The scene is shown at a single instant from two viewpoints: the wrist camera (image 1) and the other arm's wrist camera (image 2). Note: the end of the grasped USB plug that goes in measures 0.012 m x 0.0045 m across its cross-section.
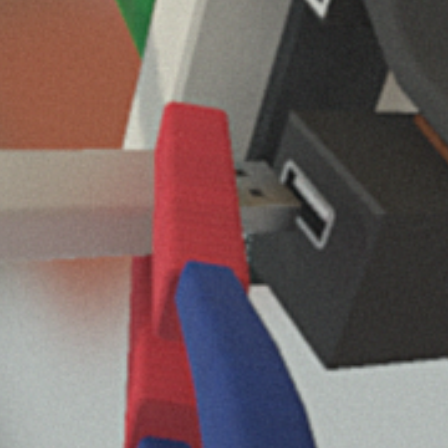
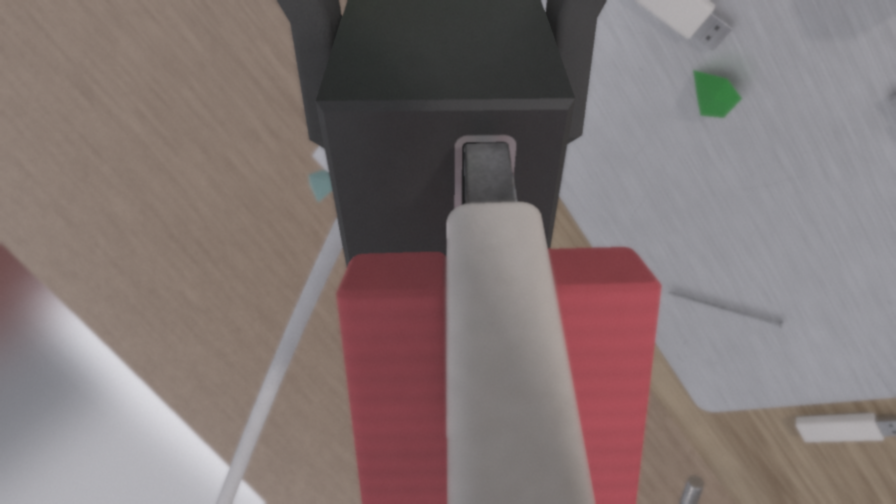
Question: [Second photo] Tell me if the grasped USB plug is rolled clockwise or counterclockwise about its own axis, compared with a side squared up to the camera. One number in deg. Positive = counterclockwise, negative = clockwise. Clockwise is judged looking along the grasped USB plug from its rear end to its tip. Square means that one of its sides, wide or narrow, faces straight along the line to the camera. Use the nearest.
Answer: -4.3
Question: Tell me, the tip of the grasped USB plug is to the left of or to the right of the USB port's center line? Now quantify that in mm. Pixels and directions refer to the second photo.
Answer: 0 mm
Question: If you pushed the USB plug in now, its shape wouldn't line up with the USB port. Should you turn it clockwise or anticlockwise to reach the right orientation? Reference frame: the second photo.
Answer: Turn it clockwise.
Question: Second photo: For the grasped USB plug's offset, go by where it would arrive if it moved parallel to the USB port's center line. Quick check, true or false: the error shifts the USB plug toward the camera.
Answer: True
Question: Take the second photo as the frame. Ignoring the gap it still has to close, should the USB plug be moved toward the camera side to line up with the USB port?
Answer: No
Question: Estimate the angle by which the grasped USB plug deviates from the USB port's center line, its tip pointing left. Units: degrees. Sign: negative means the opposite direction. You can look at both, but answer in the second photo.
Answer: -0.5
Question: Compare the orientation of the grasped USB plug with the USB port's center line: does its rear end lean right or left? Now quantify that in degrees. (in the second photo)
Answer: Left, 0.5°
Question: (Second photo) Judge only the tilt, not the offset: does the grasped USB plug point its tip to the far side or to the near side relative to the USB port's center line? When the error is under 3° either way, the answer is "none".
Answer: none
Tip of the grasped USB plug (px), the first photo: [279, 195]
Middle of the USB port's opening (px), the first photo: [304, 203]
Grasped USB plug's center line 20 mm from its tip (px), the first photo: [150, 199]
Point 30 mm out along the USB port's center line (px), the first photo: [107, 209]
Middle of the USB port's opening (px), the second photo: [483, 188]
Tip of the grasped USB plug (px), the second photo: [485, 189]
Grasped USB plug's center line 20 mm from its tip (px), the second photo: [498, 338]
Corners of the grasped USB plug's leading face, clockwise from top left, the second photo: [464, 142], [508, 141], [505, 230], [465, 231]
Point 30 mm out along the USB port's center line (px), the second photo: [505, 430]
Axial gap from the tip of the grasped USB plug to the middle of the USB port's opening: 3 mm
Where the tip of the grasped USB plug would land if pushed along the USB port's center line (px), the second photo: [484, 173]
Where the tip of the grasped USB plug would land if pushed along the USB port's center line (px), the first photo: [297, 195]
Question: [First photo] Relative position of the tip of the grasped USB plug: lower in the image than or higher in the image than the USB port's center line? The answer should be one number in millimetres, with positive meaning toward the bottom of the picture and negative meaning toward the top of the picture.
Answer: -1
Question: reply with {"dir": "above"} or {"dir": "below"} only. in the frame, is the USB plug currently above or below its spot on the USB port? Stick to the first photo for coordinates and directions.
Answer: {"dir": "above"}
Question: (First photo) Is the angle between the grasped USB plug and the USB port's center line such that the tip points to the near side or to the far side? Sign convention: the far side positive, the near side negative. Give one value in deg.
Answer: -0.4
